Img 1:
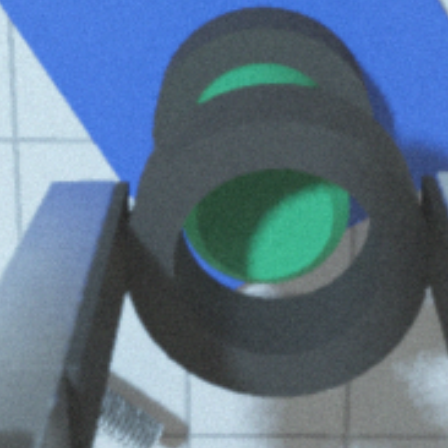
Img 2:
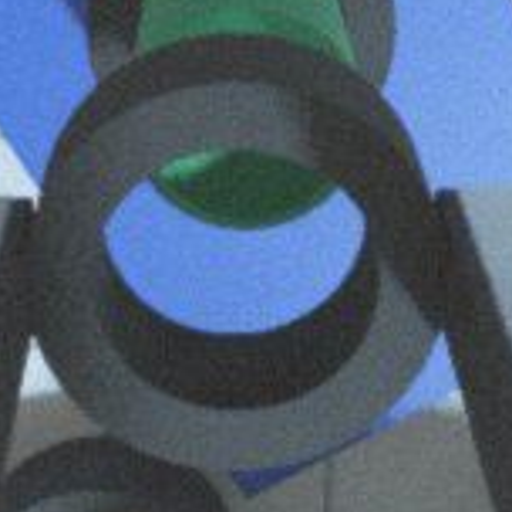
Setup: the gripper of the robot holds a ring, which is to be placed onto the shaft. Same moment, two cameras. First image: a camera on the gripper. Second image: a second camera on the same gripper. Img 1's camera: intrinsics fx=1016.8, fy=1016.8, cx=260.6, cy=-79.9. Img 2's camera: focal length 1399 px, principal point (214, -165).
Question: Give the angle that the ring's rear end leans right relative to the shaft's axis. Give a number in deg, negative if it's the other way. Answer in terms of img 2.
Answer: 0.0
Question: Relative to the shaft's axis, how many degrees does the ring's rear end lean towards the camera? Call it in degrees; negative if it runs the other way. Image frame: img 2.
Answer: 0.0
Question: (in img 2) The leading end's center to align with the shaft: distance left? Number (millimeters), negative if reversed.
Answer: -1.3
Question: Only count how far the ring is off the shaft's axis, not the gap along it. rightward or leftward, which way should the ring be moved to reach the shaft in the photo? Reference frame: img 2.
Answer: rightward
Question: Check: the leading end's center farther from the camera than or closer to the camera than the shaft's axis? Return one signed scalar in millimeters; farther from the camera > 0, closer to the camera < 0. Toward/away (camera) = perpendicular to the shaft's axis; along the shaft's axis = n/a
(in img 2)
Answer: 3.9
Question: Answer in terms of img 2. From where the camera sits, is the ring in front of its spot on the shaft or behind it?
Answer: behind
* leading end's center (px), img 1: (275, 213)
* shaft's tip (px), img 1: (264, 217)
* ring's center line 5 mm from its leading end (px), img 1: (276, 238)
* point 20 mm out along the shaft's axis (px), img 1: (266, 328)
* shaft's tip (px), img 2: (247, 132)
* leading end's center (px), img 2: (234, 215)
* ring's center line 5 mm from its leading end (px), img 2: (235, 249)
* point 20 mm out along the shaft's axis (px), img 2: (255, 264)
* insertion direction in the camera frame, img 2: [0.00, -0.22, 0.97]
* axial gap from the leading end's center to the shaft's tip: 6.1 mm
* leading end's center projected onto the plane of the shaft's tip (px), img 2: (232, 177)
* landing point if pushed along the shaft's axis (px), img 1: (274, 185)
